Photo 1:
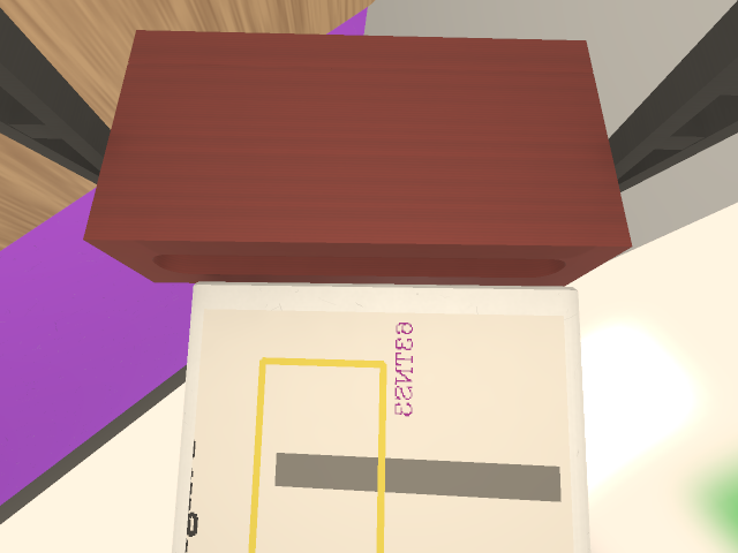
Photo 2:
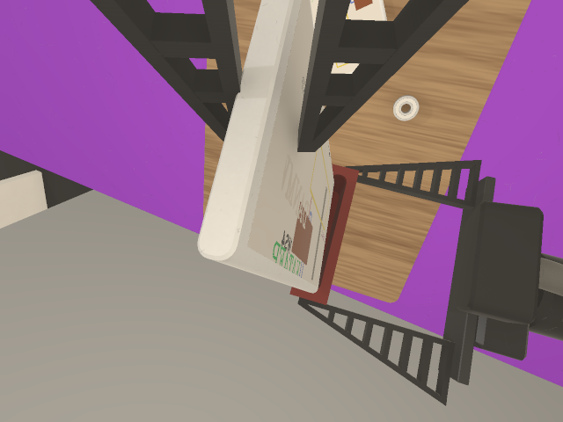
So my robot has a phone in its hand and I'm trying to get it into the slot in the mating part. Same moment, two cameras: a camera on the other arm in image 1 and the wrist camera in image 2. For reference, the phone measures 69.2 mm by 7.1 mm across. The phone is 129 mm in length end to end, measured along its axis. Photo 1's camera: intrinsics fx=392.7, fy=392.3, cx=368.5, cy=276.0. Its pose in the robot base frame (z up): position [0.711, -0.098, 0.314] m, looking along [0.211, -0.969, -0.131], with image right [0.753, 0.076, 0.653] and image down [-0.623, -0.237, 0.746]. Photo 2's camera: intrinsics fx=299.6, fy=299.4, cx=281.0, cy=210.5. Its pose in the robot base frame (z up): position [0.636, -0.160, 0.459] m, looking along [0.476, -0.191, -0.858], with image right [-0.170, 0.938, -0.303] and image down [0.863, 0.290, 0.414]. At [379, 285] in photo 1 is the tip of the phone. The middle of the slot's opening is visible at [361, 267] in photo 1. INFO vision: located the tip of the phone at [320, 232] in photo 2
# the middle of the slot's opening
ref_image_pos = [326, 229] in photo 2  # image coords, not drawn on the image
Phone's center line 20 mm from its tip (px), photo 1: [376, 398]
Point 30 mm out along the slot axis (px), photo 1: [359, 449]
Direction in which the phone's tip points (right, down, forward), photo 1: [0.02, -0.99, 0.13]
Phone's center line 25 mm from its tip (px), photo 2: [315, 221]
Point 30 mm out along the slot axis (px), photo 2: [332, 218]
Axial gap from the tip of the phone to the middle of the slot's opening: 0.26 cm
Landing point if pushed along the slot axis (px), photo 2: [320, 233]
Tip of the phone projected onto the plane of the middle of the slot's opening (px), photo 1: [379, 272]
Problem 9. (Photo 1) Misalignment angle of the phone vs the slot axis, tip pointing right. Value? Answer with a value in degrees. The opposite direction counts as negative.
1.1
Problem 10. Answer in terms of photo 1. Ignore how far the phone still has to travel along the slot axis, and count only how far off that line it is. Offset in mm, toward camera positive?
-2.9 mm
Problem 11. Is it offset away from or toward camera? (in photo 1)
Away
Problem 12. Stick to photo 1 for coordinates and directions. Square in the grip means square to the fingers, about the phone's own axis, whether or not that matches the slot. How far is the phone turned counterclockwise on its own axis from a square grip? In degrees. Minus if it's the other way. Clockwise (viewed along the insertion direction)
-10.6
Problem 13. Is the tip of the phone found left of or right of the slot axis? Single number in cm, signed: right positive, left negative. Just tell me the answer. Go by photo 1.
0.32
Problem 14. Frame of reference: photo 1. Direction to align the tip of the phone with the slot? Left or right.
Left
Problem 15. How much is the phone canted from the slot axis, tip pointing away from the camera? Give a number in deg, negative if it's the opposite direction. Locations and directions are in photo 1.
-10.7
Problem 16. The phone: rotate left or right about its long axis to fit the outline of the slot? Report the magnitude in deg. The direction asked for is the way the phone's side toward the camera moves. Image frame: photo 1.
5.6 degrees right
